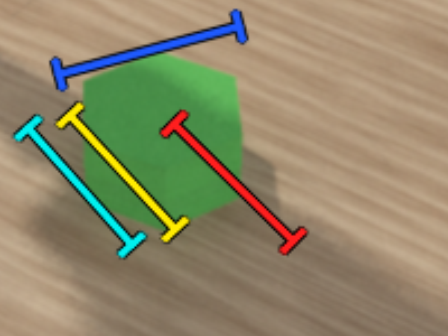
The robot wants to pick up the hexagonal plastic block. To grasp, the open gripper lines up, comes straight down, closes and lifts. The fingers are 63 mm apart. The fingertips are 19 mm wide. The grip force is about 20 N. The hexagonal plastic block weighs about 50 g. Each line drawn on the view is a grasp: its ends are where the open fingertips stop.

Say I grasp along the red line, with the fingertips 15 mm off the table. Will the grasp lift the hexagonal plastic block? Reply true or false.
false
